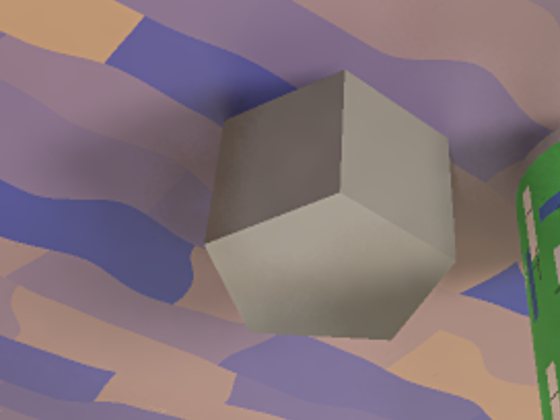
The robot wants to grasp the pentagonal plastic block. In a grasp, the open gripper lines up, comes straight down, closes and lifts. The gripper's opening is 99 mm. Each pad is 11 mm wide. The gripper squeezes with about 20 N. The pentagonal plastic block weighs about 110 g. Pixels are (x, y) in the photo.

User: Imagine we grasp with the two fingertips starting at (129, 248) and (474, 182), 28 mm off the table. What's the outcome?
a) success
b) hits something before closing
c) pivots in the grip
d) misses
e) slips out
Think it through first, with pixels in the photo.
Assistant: Way in: clear.
The fingers overlap it by 17 mm from their tips.
Width at the pads: 57 mm
Once gripped, the pads press on it about 20° from head-on.
Weight: about 110 g
Center of mass: (331, 212), 8 mm horizontally from the middle of where it's gripped
The pads can hold that.
Answer: a
